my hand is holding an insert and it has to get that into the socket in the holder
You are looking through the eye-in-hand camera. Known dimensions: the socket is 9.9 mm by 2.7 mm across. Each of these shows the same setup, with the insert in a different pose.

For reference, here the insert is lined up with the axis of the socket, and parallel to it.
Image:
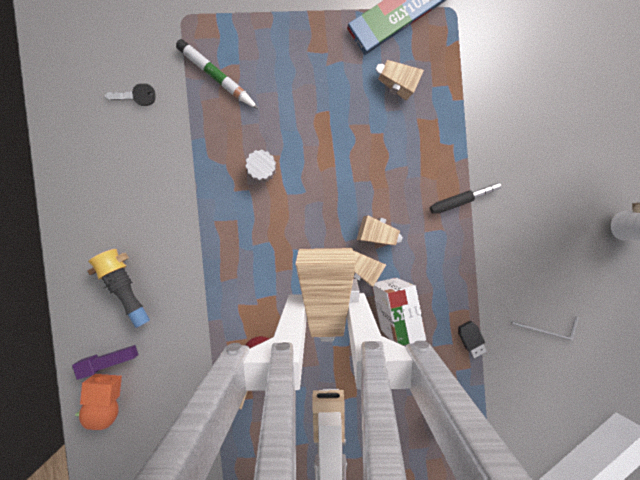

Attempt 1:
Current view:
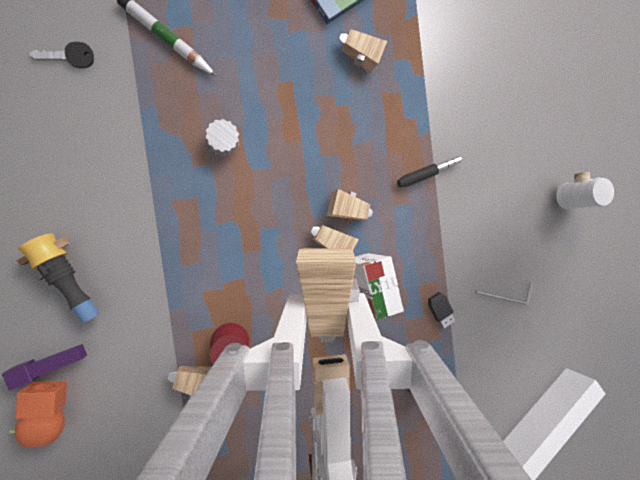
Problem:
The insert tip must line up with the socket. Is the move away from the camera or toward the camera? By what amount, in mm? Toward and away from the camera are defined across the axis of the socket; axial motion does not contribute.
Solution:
toward, 6.8 mm

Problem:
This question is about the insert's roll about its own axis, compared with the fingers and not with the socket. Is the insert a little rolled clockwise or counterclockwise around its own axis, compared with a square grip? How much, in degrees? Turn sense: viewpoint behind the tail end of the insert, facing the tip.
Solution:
0°

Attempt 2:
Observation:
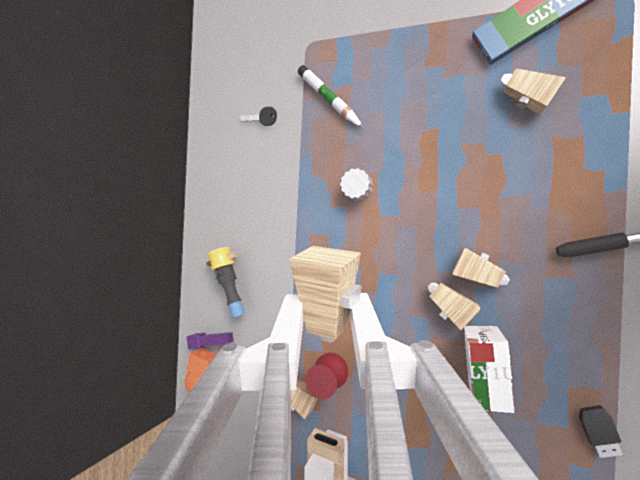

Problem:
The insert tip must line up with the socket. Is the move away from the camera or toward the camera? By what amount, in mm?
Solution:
toward, 12.5 mm

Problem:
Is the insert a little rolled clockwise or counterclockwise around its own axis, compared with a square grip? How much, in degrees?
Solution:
clockwise, 28°

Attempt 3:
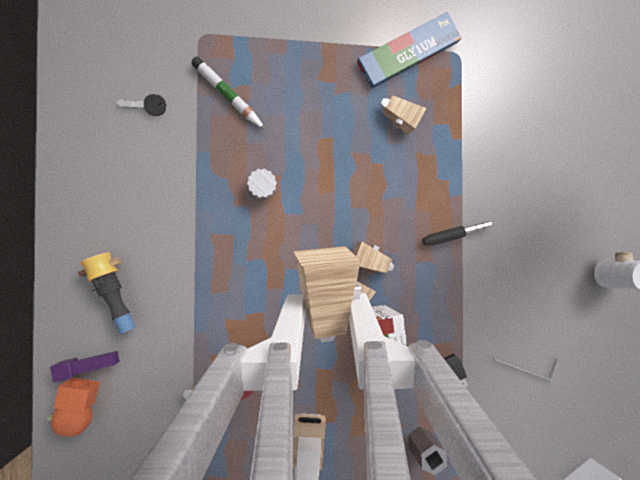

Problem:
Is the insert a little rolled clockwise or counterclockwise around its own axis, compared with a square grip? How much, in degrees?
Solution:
counterclockwise, 15°

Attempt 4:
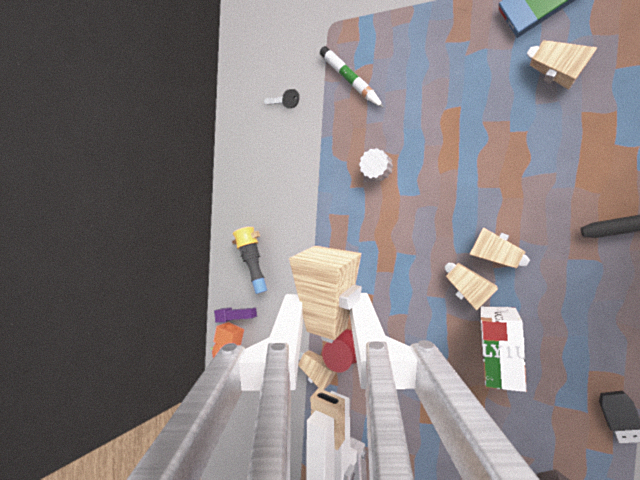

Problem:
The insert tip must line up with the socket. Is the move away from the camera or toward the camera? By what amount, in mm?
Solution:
toward, 0.2 mm

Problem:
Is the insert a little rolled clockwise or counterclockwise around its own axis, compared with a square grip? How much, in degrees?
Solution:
clockwise, 31°

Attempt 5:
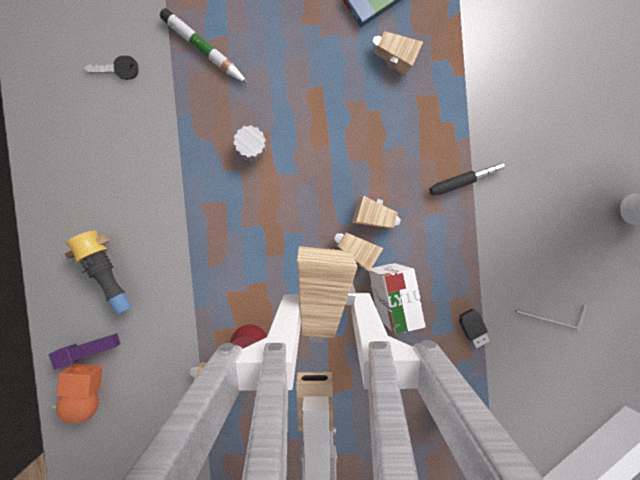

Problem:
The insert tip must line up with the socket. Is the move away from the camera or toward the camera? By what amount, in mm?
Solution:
toward, 12.8 mm

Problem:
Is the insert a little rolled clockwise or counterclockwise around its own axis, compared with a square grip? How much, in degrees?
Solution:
counterclockwise, 2°

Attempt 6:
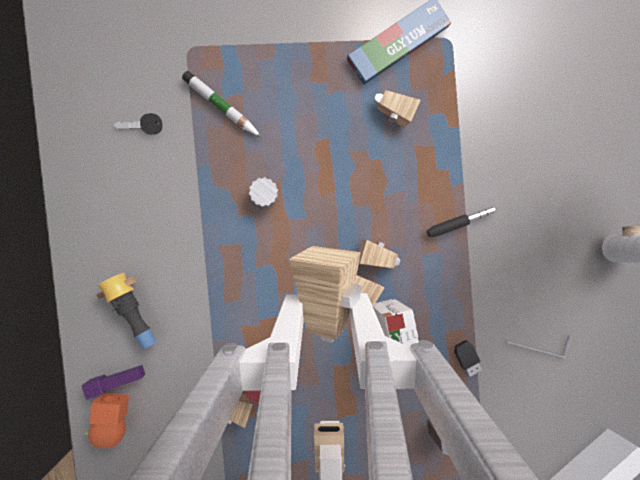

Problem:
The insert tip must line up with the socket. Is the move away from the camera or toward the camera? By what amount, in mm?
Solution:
away, 5.1 mm

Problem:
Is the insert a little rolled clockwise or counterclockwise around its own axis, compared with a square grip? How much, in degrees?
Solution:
clockwise, 27°
